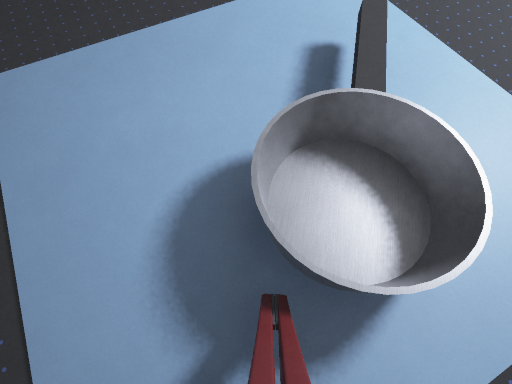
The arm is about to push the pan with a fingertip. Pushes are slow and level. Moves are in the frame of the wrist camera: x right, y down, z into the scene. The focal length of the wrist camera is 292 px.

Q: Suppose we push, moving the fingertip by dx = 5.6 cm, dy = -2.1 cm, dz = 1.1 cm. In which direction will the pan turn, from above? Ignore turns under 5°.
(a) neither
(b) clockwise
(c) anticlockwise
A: c
